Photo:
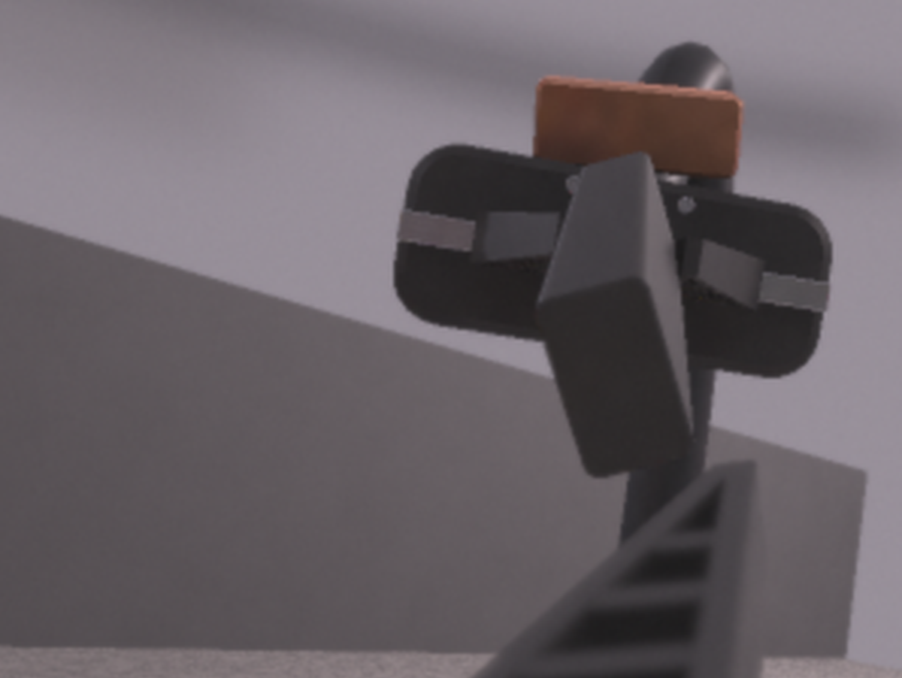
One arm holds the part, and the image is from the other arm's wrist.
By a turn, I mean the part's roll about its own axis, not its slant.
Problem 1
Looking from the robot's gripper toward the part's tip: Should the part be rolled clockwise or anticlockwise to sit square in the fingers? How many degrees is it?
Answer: 25° anticlockwise
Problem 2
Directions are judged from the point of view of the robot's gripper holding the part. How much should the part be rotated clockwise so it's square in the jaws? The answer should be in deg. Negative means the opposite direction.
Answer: -25
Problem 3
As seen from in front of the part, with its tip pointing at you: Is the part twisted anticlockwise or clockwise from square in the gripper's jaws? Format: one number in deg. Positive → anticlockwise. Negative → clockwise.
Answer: 25
